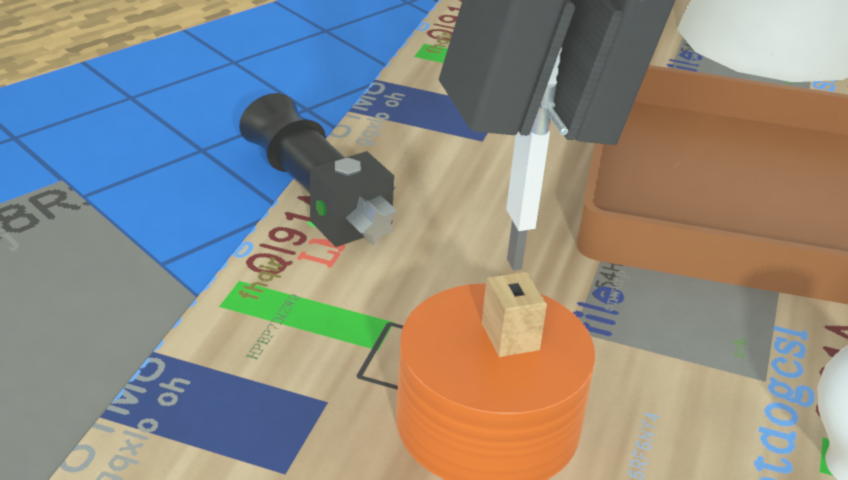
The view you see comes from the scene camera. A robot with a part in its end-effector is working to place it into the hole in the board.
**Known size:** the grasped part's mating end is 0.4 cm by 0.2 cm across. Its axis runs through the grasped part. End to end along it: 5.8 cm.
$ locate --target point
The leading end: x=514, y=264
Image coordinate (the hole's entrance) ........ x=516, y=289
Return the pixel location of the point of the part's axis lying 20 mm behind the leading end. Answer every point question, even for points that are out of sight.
x=524, y=189

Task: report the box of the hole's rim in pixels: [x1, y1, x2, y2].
[508, 282, 524, 296]

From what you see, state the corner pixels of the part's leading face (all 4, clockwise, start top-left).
x=506, y=259, x=515, y=257, x=521, y=269, x=513, y=271

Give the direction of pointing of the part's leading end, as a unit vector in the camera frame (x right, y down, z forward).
[-0.06, 0.77, 0.63]

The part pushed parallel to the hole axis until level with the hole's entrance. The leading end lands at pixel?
x=511, y=288

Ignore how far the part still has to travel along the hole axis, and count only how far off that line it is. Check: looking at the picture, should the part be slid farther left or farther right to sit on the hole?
Farther right

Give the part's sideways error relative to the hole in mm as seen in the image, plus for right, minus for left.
-1 mm

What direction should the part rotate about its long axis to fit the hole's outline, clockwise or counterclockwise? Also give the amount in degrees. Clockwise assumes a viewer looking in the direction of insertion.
0 degrees

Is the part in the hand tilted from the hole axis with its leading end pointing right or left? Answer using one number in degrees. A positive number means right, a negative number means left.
-1

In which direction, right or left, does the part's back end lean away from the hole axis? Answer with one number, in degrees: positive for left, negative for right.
-1

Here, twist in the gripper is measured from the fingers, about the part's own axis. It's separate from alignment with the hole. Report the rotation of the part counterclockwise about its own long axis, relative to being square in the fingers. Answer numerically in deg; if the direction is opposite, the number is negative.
1
